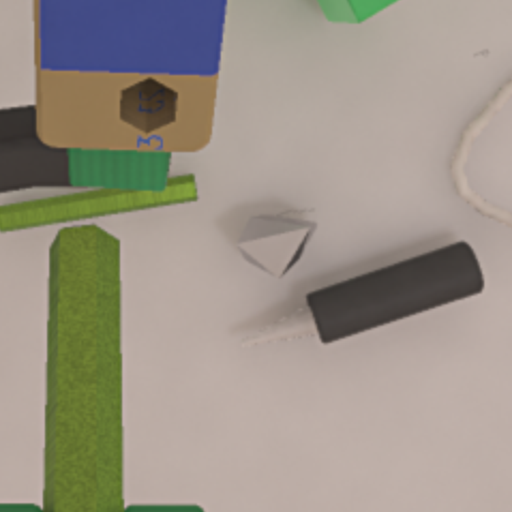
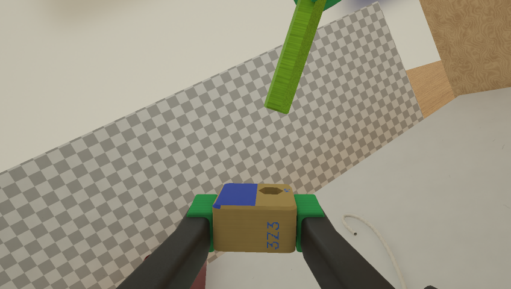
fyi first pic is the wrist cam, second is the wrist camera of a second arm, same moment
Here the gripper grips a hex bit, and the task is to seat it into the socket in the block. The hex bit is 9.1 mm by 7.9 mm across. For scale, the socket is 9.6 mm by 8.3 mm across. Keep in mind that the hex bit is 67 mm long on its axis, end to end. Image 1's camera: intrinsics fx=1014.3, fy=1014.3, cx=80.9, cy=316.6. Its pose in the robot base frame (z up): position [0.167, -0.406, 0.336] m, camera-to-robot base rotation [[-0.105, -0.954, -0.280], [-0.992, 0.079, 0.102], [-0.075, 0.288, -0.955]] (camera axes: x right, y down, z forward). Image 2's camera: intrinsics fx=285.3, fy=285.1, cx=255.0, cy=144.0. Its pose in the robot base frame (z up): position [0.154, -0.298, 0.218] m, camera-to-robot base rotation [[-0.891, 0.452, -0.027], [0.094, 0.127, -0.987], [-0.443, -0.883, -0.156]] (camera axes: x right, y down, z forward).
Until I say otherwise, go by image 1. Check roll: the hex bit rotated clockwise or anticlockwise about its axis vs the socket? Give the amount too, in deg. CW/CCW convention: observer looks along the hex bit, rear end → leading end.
clockwise, 18°

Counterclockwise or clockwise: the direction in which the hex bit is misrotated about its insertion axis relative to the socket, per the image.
clockwise

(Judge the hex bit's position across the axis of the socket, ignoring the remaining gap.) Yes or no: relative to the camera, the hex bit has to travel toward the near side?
Yes

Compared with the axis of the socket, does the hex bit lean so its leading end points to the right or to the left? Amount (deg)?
left, 3°

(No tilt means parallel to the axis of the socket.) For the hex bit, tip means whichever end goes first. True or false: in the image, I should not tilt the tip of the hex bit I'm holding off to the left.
True

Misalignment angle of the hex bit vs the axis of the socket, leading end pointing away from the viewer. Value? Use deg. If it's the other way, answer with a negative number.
-18

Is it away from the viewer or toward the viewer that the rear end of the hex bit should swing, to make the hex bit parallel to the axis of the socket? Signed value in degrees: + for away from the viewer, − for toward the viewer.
-18
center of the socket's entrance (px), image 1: x=148, y=105
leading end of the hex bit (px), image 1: x=84, y=240
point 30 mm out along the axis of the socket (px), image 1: x=147, y=232
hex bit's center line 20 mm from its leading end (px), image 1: x=83, y=383
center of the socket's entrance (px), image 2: x=270, y=190
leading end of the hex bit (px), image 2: x=275, y=110
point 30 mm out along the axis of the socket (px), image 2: x=272, y=112
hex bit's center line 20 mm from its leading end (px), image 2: x=294, y=52
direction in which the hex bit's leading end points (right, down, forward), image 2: [-0.31, 0.94, 0.12]
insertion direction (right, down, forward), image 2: [0.00, 0.99, 0.16]
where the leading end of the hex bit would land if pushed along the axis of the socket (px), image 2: x=274, y=197
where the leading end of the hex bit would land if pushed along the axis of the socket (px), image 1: x=95, y=110

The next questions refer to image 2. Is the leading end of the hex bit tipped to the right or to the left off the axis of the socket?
left
